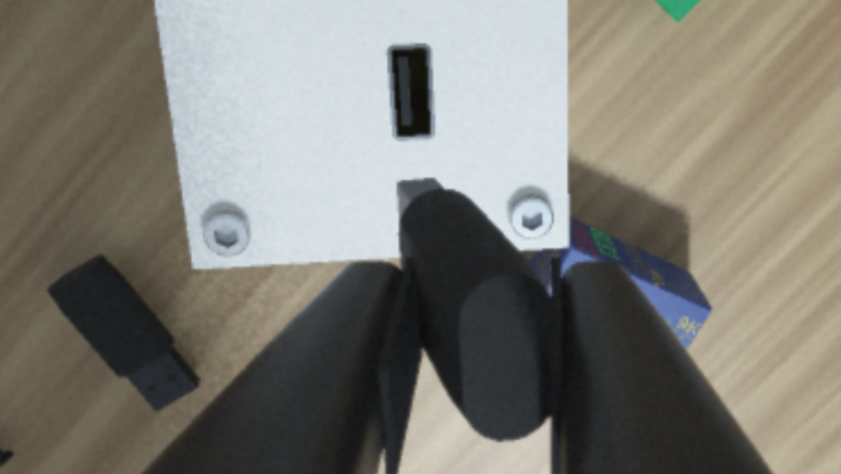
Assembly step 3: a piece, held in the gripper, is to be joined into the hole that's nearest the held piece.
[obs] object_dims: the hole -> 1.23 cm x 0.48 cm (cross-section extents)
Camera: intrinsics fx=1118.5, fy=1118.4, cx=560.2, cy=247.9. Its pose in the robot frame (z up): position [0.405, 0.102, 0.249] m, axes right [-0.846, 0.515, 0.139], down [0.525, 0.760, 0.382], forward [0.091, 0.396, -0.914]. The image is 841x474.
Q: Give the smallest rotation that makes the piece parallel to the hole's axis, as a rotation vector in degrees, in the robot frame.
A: [1, 11, 0]

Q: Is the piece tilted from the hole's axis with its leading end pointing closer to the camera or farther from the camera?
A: farther

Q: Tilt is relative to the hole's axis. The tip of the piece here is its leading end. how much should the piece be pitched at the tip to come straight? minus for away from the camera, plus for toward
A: +5°

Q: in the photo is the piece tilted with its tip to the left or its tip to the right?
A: left

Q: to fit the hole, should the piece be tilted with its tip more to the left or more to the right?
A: right

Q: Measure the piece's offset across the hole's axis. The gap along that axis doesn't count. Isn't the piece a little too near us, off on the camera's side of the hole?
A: No

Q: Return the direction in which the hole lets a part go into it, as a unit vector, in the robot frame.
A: [0.00, 0.00, -1.00]

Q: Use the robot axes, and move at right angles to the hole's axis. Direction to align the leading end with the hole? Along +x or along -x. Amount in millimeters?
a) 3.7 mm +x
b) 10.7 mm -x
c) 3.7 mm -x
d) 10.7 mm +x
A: c

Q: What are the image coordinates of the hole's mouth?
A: (411, 93)

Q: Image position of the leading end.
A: (419, 230)

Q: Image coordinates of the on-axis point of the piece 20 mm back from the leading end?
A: (459, 287)

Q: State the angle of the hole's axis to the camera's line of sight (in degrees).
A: 15

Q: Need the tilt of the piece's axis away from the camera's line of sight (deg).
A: 20

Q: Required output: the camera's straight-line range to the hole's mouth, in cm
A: 15.6 cm

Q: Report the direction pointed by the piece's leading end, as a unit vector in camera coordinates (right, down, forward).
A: [-0.31, -0.29, 0.91]

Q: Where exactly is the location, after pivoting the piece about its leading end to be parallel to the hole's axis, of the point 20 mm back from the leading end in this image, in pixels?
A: (424, 306)

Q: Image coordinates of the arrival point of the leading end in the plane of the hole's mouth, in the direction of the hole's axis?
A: (413, 142)

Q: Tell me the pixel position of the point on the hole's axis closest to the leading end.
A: (416, 170)
